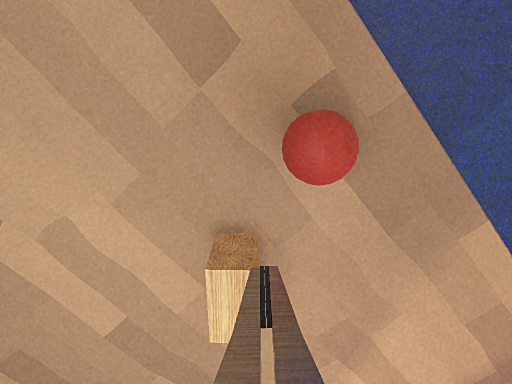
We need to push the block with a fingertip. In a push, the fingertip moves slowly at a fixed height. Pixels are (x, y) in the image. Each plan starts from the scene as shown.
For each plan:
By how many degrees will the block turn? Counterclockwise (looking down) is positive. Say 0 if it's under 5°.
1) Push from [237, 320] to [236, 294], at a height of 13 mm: 0
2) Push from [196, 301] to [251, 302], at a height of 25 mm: 51
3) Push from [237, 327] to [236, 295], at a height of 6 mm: 0
